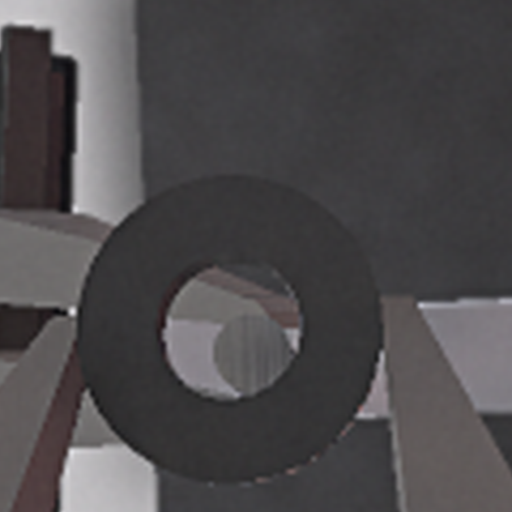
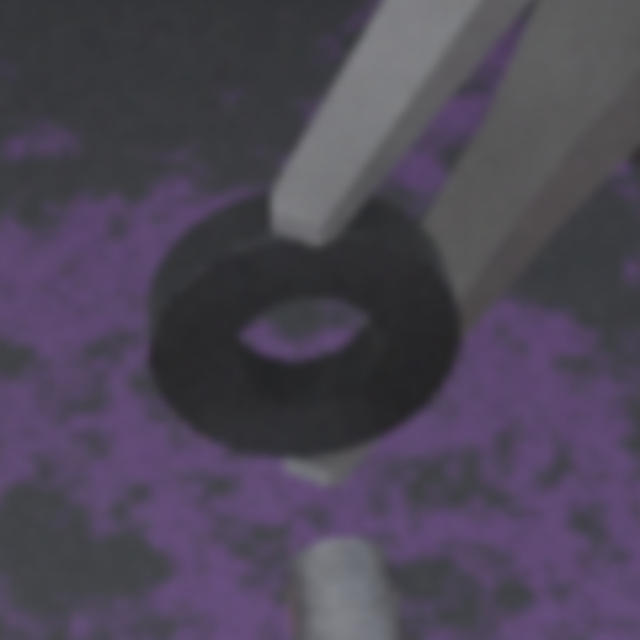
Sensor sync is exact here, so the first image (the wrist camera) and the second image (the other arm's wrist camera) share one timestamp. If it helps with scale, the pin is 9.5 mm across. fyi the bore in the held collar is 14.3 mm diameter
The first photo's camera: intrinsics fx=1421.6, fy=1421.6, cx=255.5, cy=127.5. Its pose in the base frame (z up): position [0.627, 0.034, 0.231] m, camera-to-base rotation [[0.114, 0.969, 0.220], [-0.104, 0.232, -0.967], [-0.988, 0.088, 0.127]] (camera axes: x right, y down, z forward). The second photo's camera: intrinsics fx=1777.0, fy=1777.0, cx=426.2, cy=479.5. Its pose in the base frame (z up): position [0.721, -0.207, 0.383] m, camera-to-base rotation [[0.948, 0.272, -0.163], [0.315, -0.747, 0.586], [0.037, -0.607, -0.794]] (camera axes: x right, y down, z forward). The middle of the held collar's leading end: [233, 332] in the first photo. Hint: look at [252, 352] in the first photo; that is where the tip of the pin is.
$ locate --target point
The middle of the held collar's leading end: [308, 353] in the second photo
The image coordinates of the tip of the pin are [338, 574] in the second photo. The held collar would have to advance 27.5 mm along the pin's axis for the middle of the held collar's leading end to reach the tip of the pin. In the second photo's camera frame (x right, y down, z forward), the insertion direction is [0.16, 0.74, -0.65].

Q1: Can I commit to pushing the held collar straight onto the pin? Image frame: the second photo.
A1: Yes. It's lined up and straight, so guide it straight on.
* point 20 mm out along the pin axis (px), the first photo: [238, 334]
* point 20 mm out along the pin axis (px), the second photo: [310, 409]
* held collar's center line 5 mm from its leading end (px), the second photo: [302, 318]
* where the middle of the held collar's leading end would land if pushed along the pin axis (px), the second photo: [346, 573]
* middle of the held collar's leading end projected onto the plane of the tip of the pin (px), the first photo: [252, 358]
